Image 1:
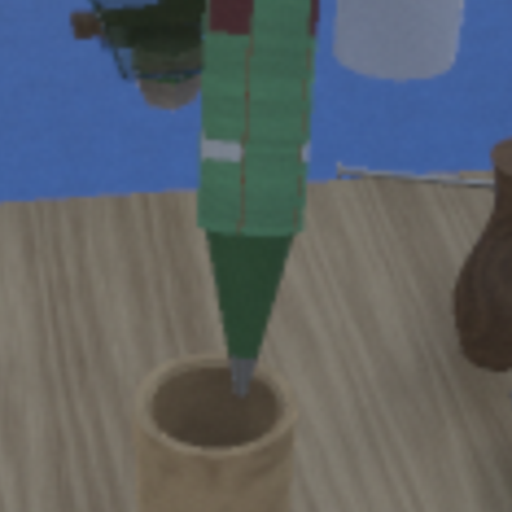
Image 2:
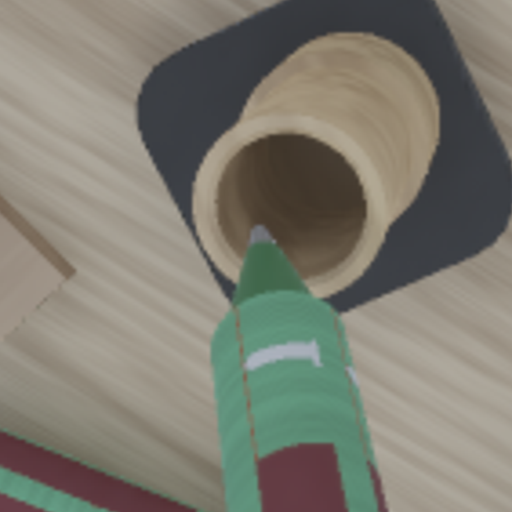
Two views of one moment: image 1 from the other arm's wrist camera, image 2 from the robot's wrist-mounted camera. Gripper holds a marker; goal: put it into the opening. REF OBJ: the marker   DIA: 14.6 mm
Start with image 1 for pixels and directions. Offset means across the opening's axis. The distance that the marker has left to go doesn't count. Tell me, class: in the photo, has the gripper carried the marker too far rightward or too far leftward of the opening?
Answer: It has carried it too far rightward.
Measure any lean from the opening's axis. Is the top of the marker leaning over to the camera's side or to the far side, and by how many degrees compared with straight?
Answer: To the far side, 24 degrees.
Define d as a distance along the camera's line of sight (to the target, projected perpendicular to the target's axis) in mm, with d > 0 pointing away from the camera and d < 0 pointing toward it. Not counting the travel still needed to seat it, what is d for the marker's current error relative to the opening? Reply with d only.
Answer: -1.1
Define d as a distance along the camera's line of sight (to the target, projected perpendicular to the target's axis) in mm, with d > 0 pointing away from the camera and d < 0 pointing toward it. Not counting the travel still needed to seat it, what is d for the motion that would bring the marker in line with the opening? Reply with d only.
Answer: 1.1
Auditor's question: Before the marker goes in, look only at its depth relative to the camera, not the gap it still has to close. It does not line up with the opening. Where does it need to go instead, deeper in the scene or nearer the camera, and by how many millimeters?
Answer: Deeper in the scene, 1.1 mm
